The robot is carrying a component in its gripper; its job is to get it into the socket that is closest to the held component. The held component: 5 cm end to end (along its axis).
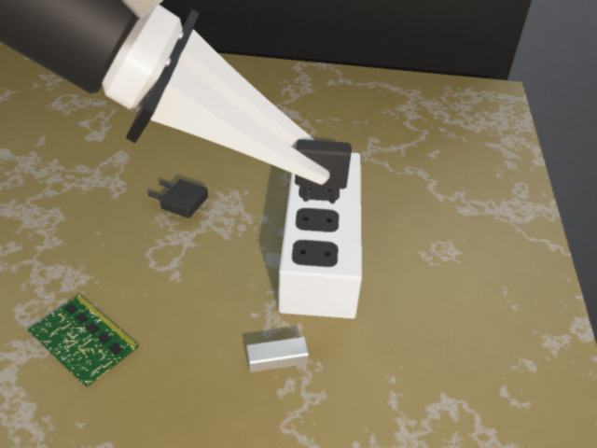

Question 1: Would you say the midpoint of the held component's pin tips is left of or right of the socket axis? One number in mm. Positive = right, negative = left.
0.0

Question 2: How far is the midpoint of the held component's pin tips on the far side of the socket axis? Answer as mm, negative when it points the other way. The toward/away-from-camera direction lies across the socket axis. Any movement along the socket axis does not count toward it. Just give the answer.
-0.3

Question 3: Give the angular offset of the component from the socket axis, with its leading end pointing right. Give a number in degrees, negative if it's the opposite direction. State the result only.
-0.7

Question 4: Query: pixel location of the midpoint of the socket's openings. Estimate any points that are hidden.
(315, 252)

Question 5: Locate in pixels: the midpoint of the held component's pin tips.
(319, 201)

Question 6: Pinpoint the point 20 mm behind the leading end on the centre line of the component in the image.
(321, 180)

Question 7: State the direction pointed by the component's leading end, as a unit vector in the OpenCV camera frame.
[-0.04, 0.71, 0.71]

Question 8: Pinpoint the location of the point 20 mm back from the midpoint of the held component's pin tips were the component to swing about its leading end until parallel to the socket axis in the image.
(320, 179)

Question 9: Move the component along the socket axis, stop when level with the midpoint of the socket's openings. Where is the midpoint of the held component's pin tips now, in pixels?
(315, 253)
